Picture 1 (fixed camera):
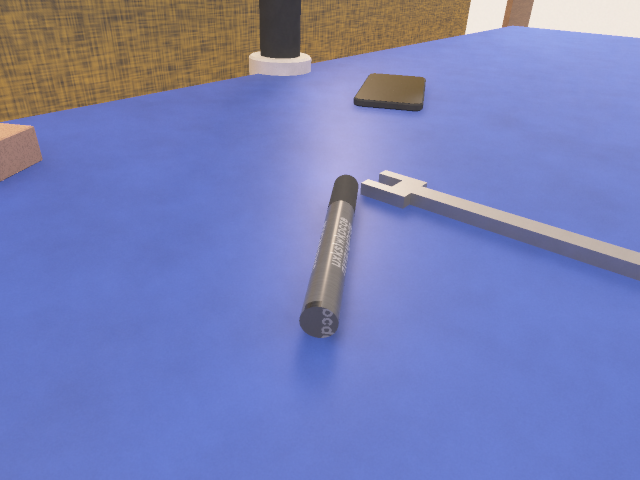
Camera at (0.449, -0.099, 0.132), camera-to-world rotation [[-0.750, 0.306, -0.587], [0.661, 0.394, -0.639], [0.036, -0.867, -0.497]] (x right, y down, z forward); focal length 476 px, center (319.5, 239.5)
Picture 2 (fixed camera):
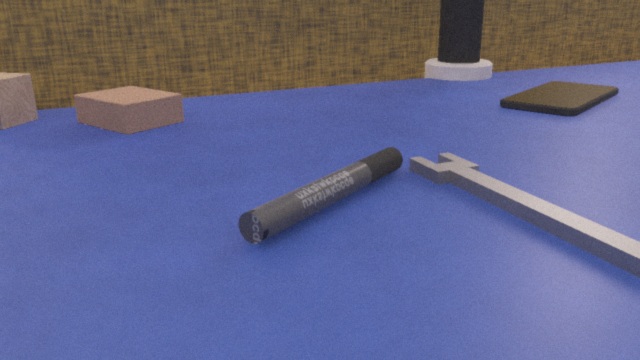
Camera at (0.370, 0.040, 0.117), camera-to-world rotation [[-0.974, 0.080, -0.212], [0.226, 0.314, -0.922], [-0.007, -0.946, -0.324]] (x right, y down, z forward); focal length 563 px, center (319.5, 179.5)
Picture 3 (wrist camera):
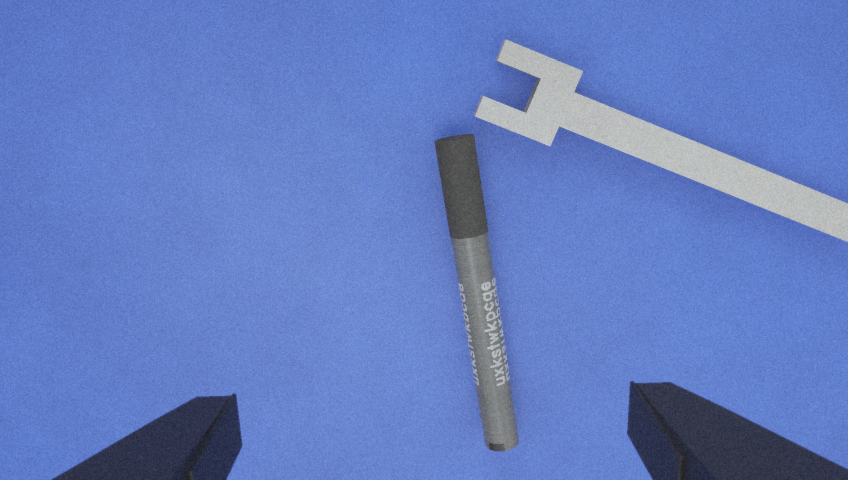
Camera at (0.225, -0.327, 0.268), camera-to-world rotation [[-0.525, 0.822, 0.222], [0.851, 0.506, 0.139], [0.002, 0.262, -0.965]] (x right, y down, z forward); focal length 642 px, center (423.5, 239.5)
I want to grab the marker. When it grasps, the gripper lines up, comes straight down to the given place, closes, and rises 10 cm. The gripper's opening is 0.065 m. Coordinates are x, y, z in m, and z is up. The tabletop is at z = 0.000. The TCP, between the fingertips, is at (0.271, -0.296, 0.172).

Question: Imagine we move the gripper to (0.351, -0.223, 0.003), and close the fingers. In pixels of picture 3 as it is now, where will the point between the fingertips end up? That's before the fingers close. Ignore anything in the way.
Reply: (469, 427)

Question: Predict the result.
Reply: It's held firmly, and lifts cleanly.

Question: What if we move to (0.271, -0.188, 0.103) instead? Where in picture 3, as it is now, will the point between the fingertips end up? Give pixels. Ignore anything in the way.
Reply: (738, 461)

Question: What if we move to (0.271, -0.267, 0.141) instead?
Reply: (542, 401)

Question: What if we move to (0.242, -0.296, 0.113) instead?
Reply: (492, 197)

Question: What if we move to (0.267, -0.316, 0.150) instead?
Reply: (353, 285)

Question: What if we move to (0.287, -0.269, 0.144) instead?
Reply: (498, 456)

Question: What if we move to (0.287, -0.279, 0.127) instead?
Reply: (454, 397)
